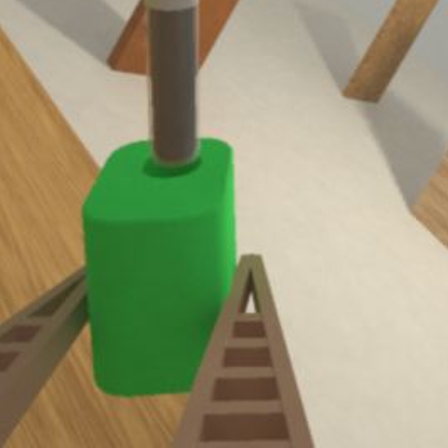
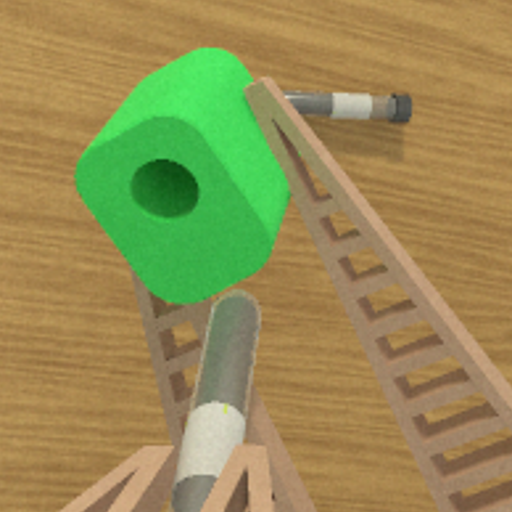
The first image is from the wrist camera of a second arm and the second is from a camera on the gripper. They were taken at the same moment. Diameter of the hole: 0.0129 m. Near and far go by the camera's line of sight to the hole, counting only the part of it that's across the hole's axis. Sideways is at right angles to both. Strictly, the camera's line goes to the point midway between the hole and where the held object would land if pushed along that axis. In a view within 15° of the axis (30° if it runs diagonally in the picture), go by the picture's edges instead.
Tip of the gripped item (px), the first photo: (175, 155)
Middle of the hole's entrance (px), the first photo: (171, 164)
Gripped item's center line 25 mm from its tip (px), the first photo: (172, 26)
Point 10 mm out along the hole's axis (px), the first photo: (169, 120)
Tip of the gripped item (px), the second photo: (237, 309)
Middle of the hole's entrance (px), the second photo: (164, 191)
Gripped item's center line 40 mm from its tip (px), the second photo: (206, 475)
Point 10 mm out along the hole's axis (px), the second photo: (149, 216)
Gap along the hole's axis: 12.3 mm
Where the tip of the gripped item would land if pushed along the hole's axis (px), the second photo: (250, 273)
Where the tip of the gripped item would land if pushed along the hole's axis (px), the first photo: (178, 217)
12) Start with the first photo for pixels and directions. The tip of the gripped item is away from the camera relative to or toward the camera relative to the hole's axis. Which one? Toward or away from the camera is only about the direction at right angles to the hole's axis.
Toward
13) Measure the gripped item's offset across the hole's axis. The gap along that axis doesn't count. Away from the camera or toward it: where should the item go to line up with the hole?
Away from it
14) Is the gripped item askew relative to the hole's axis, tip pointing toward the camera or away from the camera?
Away
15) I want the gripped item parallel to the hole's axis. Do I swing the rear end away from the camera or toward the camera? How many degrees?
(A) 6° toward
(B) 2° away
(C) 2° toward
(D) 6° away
D
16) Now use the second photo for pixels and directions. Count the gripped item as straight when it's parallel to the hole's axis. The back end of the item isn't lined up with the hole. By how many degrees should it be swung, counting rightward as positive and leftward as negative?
-6°
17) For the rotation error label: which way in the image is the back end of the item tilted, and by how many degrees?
Right, 6°
